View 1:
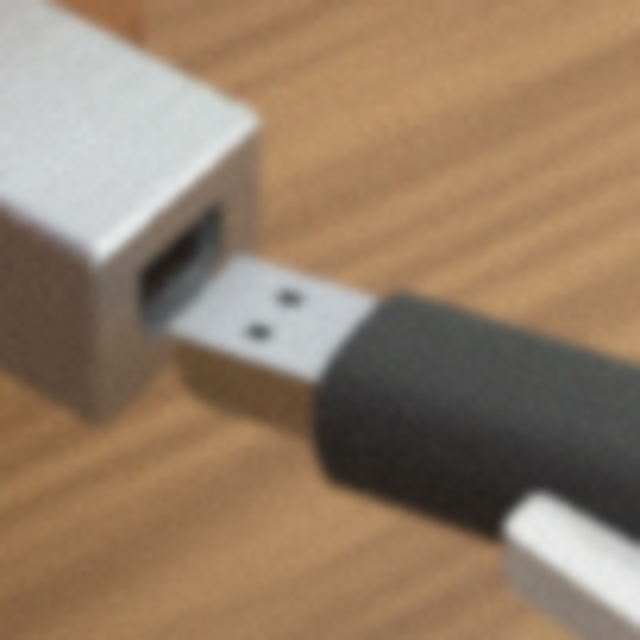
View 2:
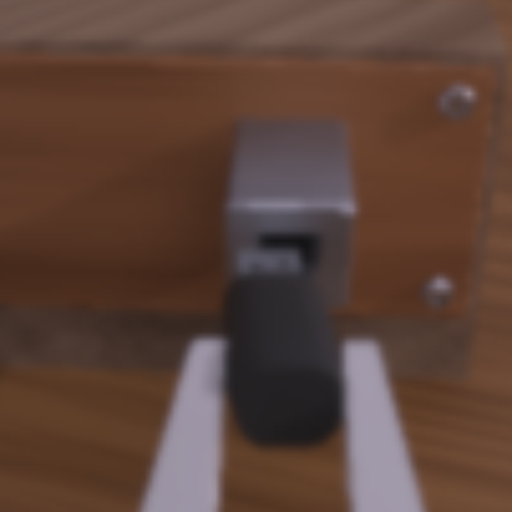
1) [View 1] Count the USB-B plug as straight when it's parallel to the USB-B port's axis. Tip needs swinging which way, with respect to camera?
Toward the camera.
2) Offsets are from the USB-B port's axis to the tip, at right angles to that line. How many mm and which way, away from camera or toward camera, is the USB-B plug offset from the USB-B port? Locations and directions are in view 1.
1.7 mm toward the camera.
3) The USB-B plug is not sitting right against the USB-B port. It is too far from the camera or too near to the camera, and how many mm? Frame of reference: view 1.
Too near to the camera, by 1.7 mm.
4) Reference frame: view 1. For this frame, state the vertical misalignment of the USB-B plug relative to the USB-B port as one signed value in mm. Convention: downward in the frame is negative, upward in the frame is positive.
-2.3 mm
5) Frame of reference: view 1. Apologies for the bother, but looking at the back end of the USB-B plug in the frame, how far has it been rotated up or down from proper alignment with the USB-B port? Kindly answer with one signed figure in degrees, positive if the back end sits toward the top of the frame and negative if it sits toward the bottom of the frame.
+10°
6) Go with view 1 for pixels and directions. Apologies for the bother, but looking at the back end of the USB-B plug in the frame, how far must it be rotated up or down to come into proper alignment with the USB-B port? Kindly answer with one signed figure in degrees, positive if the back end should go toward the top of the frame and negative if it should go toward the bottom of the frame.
-10°
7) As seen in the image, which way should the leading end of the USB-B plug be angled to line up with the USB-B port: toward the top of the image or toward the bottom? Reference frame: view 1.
top
